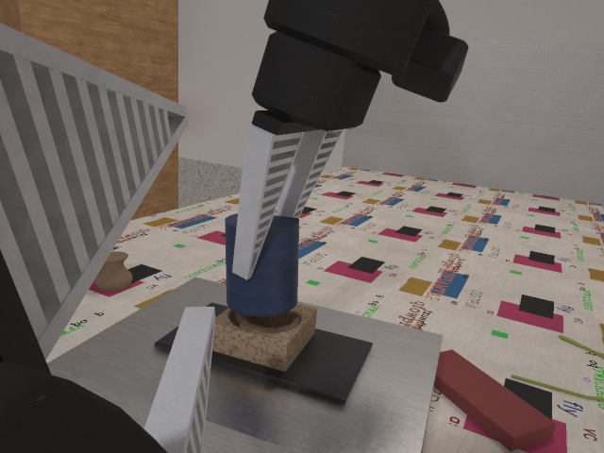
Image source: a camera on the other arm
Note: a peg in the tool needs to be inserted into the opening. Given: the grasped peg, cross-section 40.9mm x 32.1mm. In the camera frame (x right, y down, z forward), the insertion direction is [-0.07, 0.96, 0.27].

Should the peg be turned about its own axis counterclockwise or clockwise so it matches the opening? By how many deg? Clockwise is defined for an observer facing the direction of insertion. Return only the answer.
0°

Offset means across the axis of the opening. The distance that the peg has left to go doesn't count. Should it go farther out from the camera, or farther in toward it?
Farther in toward the camera, 4 mm.

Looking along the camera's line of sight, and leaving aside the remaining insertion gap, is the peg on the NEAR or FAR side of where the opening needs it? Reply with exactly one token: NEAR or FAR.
FAR

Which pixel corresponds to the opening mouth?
(265, 315)

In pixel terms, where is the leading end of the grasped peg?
(262, 300)

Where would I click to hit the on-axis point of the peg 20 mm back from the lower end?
(262, 268)

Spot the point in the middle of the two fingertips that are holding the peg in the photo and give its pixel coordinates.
(257, 264)

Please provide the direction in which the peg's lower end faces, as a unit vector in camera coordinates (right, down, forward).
[-0.02, 0.97, 0.26]

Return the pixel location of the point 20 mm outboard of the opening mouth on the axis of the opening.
(267, 283)

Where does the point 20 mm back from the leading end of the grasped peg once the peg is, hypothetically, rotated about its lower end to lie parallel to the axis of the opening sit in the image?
(264, 268)

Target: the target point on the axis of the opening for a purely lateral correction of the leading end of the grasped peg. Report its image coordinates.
(266, 303)

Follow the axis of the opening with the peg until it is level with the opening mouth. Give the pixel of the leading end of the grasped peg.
(261, 312)

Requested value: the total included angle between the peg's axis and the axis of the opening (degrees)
3
